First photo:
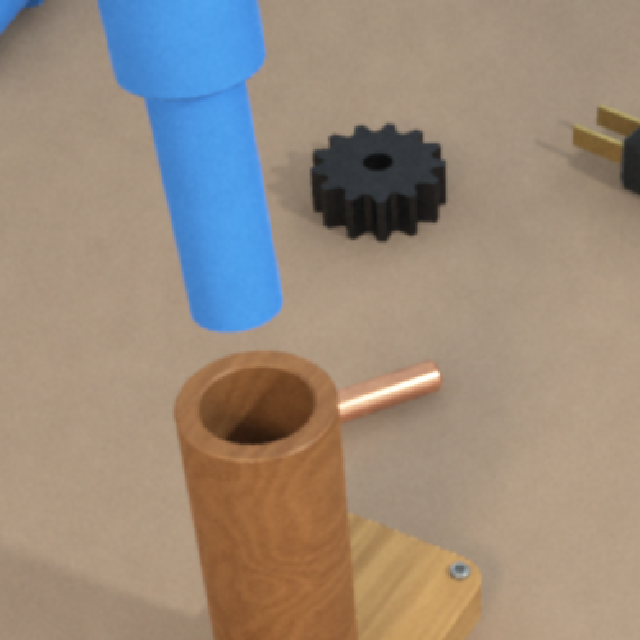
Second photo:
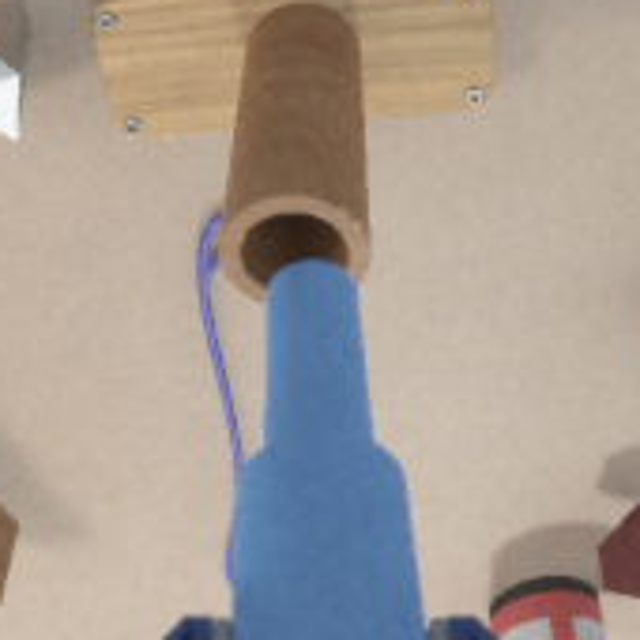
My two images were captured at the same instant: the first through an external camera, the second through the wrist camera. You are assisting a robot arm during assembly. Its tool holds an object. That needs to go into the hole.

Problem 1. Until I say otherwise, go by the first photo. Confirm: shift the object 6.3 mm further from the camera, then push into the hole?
No. That move goes the wrong way. Swing the object's tail end 2.8 degrees to the right and 6.1 degrees nearer to the camera, pivoting on its tip. Move the object 6.3 mm nearer to the camera. Then slide it straight in.
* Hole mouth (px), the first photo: x=256, y=403
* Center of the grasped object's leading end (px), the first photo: x=236, y=305
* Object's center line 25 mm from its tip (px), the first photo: x=212, y=176
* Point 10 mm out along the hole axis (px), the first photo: x=250, y=360
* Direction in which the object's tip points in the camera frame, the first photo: [0.09, 0.73, 0.67]
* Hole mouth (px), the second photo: x=294, y=256
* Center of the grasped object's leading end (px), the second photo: x=312, y=298
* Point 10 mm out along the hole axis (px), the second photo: x=292, y=291
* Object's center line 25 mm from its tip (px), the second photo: x=316, y=395
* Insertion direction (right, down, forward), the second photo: [0.00, -0.59, 0.81]
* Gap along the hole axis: 17.2 mm
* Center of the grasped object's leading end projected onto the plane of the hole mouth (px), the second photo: x=313, y=235
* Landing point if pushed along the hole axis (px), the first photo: x=246, y=380
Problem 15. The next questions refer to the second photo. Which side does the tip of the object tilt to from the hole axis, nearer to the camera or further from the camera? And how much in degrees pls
6.4 degrees further
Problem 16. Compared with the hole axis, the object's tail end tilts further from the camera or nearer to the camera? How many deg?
6.4 degrees nearer
